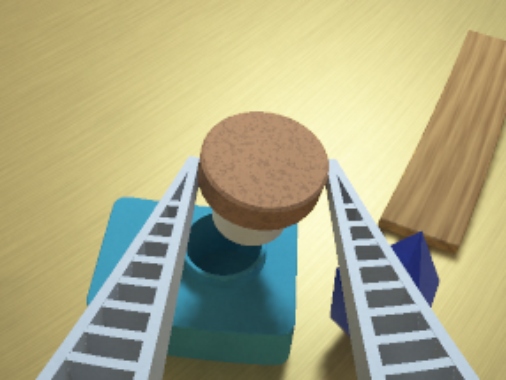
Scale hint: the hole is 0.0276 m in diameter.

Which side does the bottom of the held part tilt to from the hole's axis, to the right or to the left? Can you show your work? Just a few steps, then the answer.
Bottom at (249, 214)
30 mm back along its center line: (263, 166)
If it were straight, that would be at (248, 165)
The difference has a component of 15.0 px to the right
At about 3.43 px/mm, that's 15.0 / 3.43 = 4.4 mm
Its rear end leans asin(4.4 / 30) = 8° that way, so its bottom points to the left
Answer: left
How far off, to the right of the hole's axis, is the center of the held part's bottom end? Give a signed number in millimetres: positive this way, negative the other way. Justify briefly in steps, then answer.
Bottom at (249, 214), hole at (223, 242)
Gap along the axis ≈ 21.5 mm
Pushed straight in, it lands at (250, 242)
Its miss has a component of 26.8 px to the right
Scale that way ≈ 2.8 px/mm
Offset = 26.8 / 2.8 = 9.6 mm
Answer: 9.6
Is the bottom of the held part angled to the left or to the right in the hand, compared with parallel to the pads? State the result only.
left
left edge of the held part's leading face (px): (212, 213)
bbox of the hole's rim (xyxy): [184, 212, 261, 275]
